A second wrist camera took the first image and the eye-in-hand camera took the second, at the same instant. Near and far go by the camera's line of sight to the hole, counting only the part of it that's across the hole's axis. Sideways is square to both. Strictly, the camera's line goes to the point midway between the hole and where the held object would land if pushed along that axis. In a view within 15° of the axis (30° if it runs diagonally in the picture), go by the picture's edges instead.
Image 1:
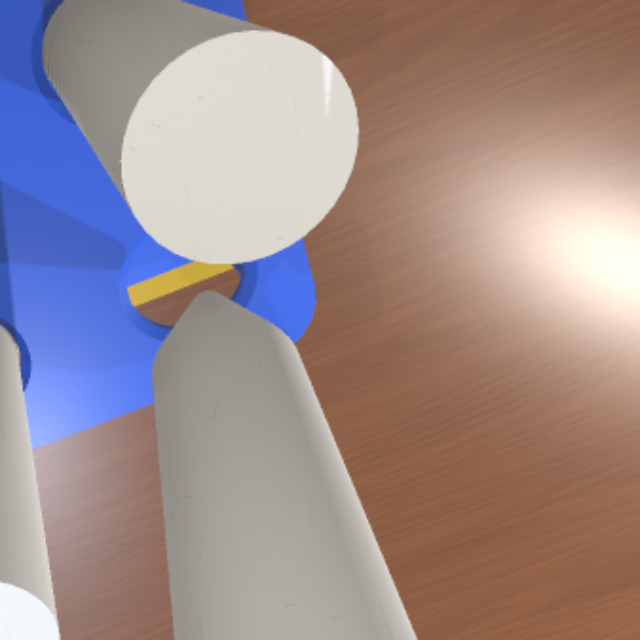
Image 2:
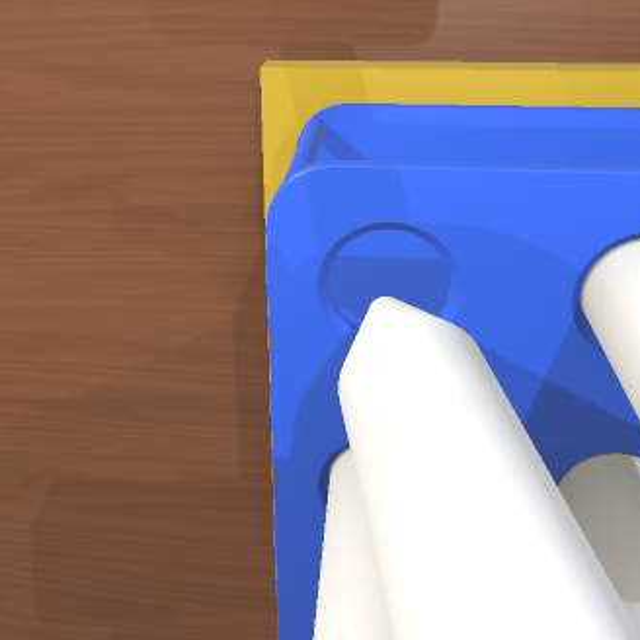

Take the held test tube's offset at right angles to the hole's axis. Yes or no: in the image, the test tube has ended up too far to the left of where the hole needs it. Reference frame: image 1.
No
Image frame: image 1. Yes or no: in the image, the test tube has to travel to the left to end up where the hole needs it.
Yes
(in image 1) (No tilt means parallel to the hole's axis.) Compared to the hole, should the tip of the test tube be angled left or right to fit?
Left.
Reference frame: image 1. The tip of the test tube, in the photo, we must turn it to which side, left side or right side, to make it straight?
left
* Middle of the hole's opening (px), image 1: (188, 281)
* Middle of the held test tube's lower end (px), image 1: (208, 304)
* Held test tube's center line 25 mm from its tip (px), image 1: (230, 392)
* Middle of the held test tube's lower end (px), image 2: (384, 310)
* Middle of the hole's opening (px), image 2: (389, 289)
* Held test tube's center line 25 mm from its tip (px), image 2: (419, 399)
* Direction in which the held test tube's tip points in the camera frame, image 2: [-0.11, -0.35, 0.93]
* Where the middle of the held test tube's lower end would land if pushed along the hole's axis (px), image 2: (384, 287)
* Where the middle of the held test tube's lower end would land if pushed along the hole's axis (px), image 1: (193, 281)
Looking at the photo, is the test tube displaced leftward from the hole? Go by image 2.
Yes
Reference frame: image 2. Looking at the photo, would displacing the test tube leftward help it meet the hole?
No
